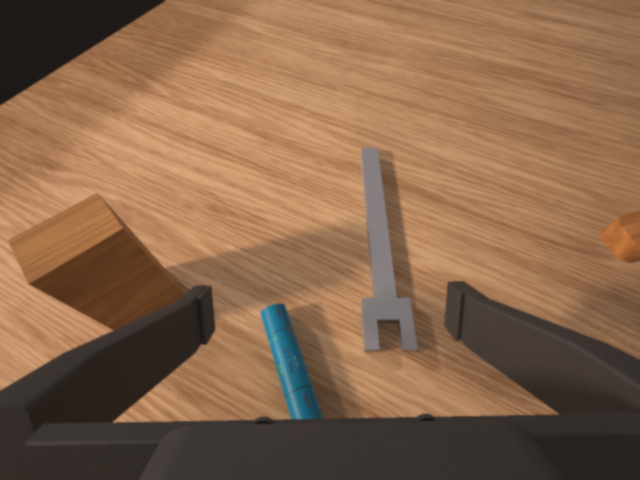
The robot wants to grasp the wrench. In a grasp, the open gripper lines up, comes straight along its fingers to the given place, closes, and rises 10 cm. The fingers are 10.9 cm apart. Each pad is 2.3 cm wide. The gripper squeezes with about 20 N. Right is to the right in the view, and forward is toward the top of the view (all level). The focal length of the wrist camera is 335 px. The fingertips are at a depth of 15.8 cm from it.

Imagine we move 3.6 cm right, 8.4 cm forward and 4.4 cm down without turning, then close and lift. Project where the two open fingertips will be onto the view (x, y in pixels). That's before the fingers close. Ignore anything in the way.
(300, 215) and (452, 213)

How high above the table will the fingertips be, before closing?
1.4 cm

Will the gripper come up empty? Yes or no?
No

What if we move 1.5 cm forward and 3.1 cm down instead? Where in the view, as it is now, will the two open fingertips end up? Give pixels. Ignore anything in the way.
(233, 300) and (422, 297)

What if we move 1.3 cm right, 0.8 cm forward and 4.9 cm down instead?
(259, 322) and (438, 320)

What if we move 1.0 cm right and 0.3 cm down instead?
(236, 309) and (464, 306)

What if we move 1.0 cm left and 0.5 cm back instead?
(191, 318) and (426, 314)
